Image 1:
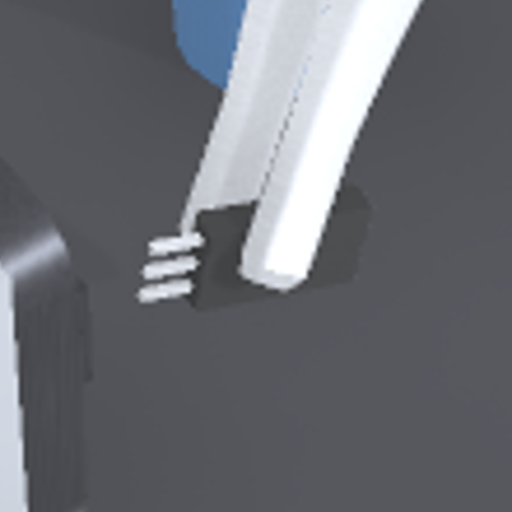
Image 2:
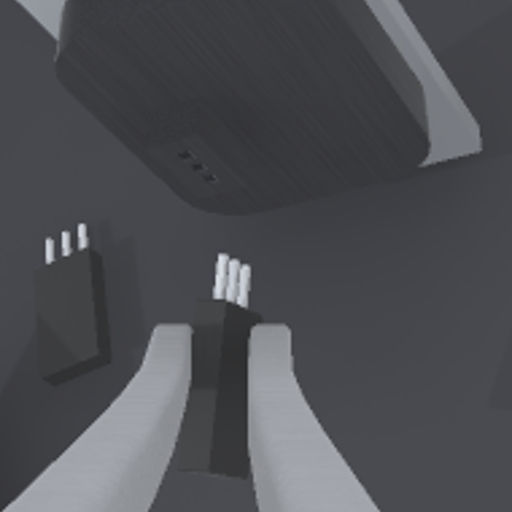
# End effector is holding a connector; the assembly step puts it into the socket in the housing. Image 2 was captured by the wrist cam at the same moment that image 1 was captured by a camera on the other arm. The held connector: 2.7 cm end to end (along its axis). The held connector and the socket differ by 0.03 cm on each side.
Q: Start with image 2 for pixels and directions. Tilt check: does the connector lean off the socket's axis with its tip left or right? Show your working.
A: Tip at (234, 260)
20 mm back along its center line: (219, 414)
If it were straight, that would be at (233, 404)
The difference has a component of 13.6 px left
At about 7.77 px/mm, that's 13.6 / 7.77 = 1.8 mm
Its rear end leans asin(1.8 / 20) = 5° that way, so its tip points right
Answer: Right

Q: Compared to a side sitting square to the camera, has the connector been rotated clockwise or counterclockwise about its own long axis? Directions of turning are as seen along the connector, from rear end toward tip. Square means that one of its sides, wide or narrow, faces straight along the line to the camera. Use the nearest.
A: Counterclockwise

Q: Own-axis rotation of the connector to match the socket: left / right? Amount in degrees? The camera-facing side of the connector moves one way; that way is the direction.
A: 2° left

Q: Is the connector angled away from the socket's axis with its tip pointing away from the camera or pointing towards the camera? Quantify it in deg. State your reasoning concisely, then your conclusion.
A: If it were straight, the connector would be seen about 63° from end-on
It's seen about 79° from end-on
Its rear end leans 79 - 63 = 16° away from the camera, so its tip points towards the camera
Answer: 16° towards

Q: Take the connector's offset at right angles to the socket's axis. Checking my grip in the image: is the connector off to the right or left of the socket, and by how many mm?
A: Right, 5.4 mm

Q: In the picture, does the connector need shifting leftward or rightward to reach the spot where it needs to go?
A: It needs shifting leftward.

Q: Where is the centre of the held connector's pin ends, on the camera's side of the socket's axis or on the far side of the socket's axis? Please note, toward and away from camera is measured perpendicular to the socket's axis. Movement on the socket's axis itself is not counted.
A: Far side

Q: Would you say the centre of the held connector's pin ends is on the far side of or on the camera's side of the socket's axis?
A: Far side

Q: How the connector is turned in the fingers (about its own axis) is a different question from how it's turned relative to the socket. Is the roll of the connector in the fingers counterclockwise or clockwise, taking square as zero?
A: Counterclockwise
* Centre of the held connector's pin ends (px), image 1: (145, 272)
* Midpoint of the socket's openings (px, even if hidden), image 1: (68, 310)
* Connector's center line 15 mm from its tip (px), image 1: (262, 249)
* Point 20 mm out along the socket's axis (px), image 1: (215, 227)
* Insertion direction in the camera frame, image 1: [-0.79, 0.42, -0.45]
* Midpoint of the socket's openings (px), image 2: (198, 168)
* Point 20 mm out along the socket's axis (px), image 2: (194, 299)
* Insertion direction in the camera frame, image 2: [-0.01, -0.76, 0.65]
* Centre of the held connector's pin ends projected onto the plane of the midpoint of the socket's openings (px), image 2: (235, 180)
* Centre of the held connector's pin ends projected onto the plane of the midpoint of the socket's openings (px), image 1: (52, 324)

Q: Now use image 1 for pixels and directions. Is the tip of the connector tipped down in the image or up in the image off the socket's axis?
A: Up
